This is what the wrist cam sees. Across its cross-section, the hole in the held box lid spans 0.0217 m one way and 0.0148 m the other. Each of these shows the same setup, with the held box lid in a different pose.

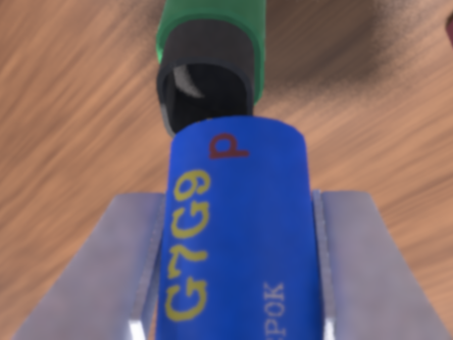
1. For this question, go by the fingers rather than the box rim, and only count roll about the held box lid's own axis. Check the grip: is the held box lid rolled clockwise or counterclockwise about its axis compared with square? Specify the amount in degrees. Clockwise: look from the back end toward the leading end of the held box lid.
Counterclockwise, 2 deg
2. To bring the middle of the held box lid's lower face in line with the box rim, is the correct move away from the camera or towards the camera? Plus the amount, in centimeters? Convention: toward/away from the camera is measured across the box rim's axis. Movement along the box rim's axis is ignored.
Towards, 0.1 cm
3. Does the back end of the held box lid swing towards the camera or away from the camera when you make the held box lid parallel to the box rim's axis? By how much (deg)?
Towards, 11 deg
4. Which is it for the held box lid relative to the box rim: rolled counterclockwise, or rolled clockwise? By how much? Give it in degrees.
Counterclockwise, 3 deg
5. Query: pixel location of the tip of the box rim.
(206, 108)
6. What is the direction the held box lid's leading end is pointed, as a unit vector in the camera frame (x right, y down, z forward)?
[-0.05, -0.83, 0.56]

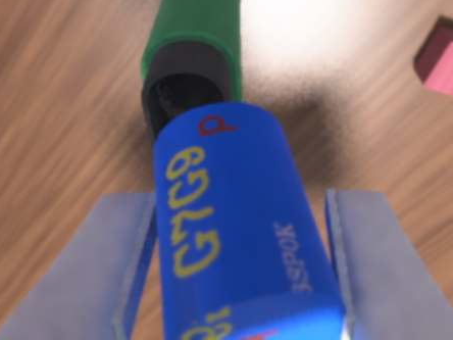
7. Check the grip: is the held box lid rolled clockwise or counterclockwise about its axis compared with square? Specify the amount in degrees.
Clockwise, 1 deg
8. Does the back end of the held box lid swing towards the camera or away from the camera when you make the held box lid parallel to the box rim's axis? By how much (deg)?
Towards, 5 deg
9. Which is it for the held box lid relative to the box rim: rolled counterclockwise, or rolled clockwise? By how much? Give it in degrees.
Clockwise, 2 deg
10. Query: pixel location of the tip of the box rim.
(188, 120)
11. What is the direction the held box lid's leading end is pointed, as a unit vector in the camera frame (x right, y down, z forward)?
[-0.24, -0.61, 0.75]

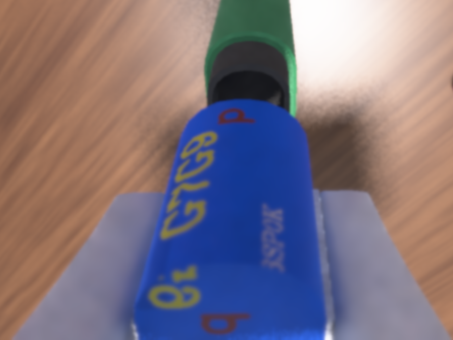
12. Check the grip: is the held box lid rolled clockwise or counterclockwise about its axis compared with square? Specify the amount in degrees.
0 deg
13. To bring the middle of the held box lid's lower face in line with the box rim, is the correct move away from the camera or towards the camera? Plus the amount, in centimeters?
0.0 cm
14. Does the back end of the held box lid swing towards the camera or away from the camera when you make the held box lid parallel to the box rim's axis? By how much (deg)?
0 deg
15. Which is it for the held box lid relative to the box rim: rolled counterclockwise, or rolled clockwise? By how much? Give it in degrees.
0 deg
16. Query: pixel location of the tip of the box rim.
(249, 117)
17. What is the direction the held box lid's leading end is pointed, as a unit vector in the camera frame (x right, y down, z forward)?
[-0.01, -0.51, 0.86]

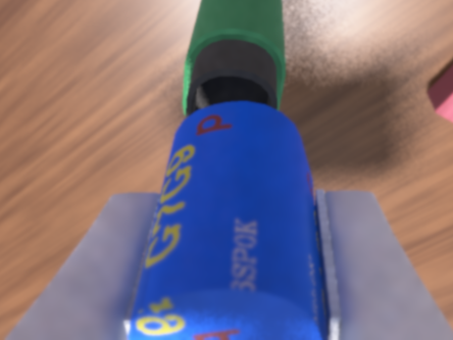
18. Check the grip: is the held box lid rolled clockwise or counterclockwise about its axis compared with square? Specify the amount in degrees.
Counterclockwise, 13 deg
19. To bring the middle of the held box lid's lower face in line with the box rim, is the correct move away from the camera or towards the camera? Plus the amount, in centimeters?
Towards, 0.1 cm
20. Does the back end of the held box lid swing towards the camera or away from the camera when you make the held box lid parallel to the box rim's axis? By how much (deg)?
0 deg
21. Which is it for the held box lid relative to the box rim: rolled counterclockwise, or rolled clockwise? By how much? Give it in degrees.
Counterclockwise, 22 deg
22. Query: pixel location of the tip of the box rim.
(229, 123)
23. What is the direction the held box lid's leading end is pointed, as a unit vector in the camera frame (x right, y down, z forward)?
[-0.02, -0.58, 0.81]

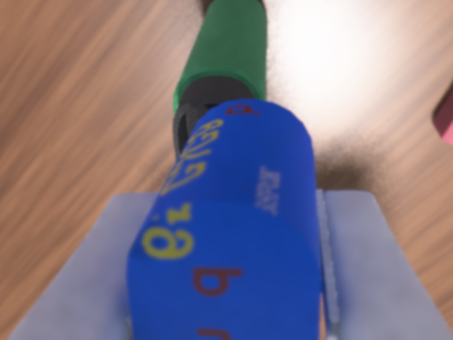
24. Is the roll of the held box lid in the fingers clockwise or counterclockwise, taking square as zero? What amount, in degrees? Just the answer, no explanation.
0 deg
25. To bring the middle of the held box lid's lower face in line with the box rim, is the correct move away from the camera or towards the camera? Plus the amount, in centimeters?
Away, 0.4 cm
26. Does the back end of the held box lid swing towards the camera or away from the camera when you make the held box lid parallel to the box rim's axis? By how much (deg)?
Away, 7 deg
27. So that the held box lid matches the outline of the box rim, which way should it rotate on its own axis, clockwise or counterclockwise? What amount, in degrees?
0 deg
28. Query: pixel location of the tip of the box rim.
(214, 150)
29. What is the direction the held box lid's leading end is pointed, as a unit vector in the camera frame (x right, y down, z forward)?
[0.05, -0.31, 0.95]

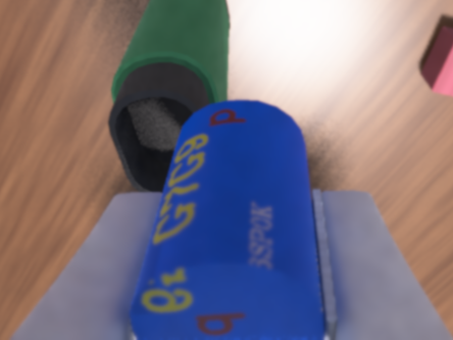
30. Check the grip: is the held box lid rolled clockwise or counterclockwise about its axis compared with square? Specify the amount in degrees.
Counterclockwise, 5 deg
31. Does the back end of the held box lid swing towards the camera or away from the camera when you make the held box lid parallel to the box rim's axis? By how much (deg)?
Towards, 1 deg
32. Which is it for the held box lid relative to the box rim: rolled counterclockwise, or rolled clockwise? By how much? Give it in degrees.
Clockwise, 2 deg
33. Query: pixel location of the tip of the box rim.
(163, 148)
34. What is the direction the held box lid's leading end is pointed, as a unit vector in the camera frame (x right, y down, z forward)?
[-0.01, -0.51, 0.86]

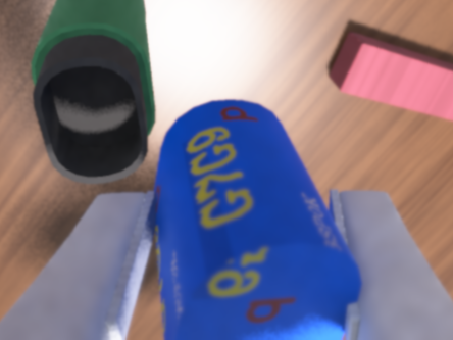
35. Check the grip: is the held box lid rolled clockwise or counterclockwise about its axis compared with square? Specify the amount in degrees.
Clockwise, 14 deg
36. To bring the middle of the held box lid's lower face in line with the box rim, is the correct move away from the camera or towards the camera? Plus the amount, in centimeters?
Towards, 0.6 cm
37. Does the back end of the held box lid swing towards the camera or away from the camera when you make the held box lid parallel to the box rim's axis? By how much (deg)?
Towards, 1 deg
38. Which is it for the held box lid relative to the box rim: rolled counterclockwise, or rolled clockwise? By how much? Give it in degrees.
Clockwise, 14 deg
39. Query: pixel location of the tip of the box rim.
(93, 124)
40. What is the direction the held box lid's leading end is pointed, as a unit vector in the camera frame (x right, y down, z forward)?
[-0.28, -0.46, 0.84]

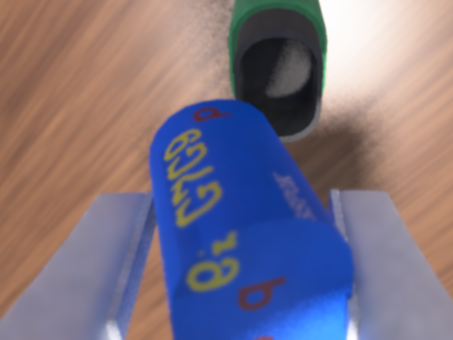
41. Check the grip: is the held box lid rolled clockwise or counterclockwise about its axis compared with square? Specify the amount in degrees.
Counterclockwise, 1 deg
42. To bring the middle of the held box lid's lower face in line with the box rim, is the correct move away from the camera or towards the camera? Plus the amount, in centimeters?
Towards, 0.9 cm
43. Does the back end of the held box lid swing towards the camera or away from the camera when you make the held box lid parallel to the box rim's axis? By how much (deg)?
Away, 8 deg
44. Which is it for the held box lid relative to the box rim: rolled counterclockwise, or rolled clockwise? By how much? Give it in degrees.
0 deg
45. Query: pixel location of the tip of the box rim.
(278, 90)
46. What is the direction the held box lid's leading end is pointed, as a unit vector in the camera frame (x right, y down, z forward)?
[-0.31, -0.38, 0.87]
